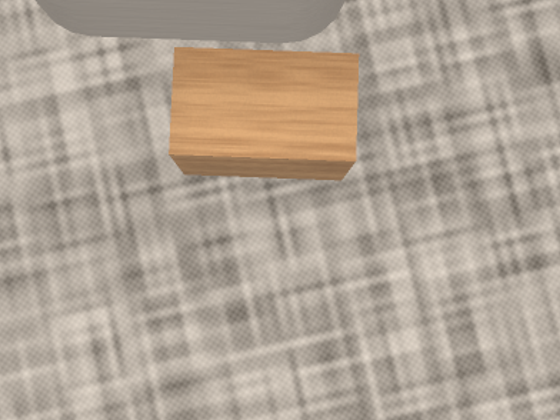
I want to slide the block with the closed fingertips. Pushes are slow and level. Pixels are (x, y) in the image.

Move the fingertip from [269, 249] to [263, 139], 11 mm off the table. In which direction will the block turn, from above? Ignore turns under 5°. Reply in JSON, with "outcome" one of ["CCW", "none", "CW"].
{"outcome": "none"}
